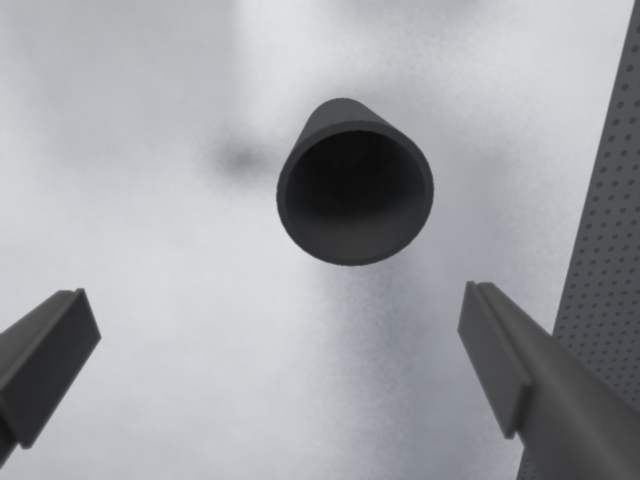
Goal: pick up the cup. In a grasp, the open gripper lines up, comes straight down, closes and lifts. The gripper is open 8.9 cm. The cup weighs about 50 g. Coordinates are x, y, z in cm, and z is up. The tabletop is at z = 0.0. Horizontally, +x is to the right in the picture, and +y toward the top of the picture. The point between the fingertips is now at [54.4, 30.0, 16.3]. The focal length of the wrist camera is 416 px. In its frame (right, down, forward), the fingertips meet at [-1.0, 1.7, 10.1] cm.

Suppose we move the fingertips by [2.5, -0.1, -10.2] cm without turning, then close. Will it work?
Yes.

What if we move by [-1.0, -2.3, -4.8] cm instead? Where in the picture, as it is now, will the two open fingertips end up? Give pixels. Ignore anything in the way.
[143, 279] and [384, 275]

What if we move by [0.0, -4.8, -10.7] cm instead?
[212, 253] and [383, 250]

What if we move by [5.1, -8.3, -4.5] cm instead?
[310, 394] and [513, 390]

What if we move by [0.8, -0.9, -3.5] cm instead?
[174, 265] and [447, 260]
